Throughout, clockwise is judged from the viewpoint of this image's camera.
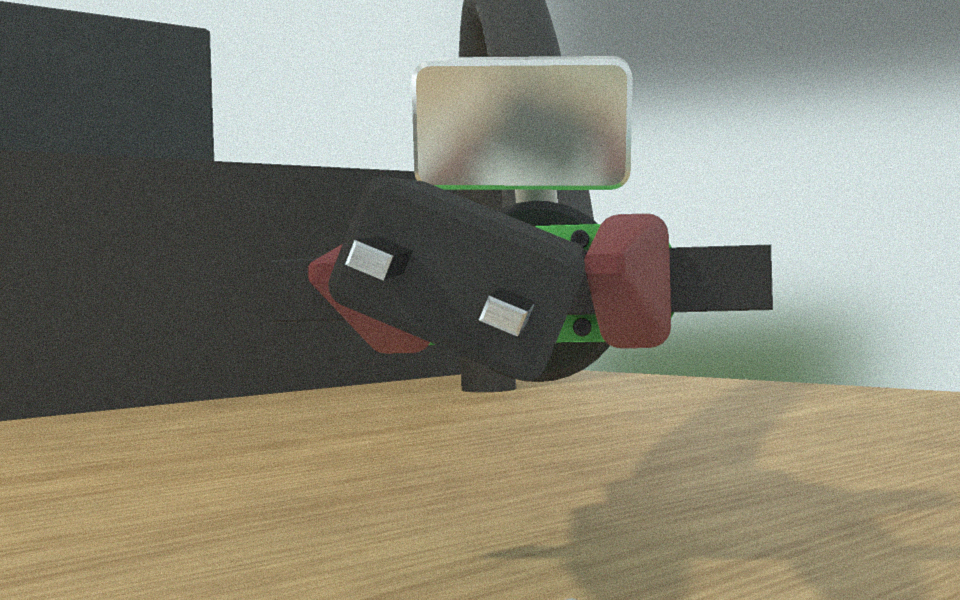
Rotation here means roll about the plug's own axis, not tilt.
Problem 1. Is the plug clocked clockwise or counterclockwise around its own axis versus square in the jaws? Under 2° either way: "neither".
clockwise
